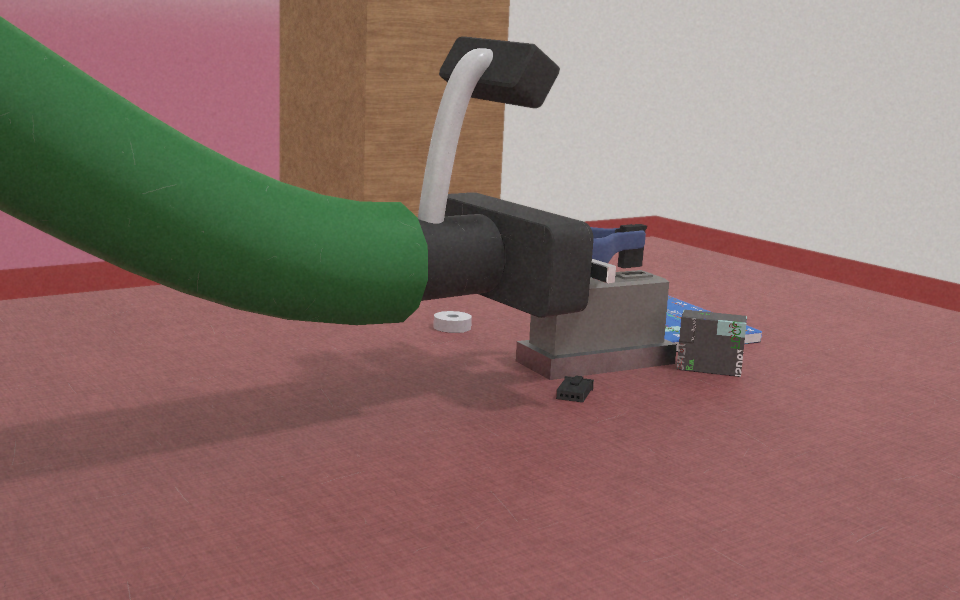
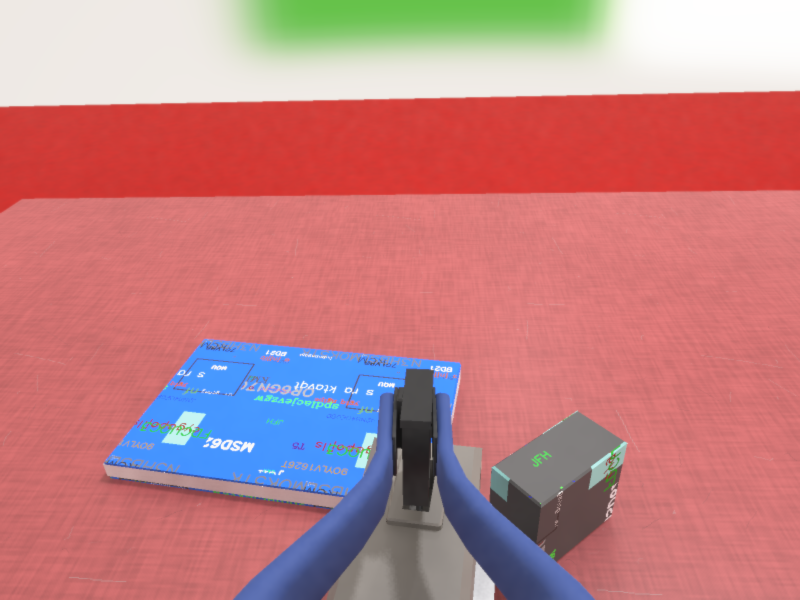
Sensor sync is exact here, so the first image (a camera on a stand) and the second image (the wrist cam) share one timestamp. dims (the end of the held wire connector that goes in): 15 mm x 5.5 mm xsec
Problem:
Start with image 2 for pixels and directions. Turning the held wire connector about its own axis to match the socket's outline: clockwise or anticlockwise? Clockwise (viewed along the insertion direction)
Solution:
clockwise

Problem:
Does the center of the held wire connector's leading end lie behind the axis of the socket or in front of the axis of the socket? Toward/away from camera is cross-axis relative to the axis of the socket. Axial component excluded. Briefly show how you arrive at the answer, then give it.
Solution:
Image 2: tip at (417, 480), socket at (420, 483)
Image 1: tip at (629, 266), socket at (633, 273)
Let g be the gap along the axis, d the offset away from image 2's camera, and s the offset to the right in image 2
s ≈ -0.7 mm
In image 2 it looks 0.8 mm out along the axis: 0.67 g + 0.74 d = 0.8
In image 1 it looks 3.7 mm out along the axis: 0.98 g + 0.15 d - 0.14 s = 3.7
Solving: g = 4.1 mm, d = -2.6 mm
Answer: in front

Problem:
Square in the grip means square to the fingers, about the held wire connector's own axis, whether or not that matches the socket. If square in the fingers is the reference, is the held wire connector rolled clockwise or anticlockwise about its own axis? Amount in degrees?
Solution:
3° clockwise

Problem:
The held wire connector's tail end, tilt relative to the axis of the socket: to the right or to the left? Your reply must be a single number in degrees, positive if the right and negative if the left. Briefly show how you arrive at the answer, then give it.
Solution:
Tip at (417, 480)
20 mm back along its center line: (417, 413)
If it were straight, that would be at (415, 413)
The difference has a component of 1.9 px to the right
At about 4.76 px/mm, that's 1.9 / 4.76 = 0.4 mm
Its tail end leans asin(0.4 / 20) = 1° that way, so its tip points to the left
Answer: 1

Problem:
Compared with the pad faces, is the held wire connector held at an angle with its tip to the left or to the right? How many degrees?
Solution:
0°
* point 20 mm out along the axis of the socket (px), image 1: (635, 240)
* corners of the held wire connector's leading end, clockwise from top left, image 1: (617, 266), (636, 264), (642, 266), (623, 268)
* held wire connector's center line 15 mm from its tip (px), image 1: (632, 242)
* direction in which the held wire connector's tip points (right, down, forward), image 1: [-0.06, 0.97, 0.25]
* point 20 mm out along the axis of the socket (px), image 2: (419, 419)
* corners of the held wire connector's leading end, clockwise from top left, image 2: (407, 455), (430, 456), (428, 507), (402, 506)
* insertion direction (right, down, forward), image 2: [0.03, 0.85, 0.52]
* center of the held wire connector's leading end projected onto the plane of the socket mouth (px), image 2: (417, 492)
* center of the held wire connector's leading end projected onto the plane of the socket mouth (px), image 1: (629, 273)
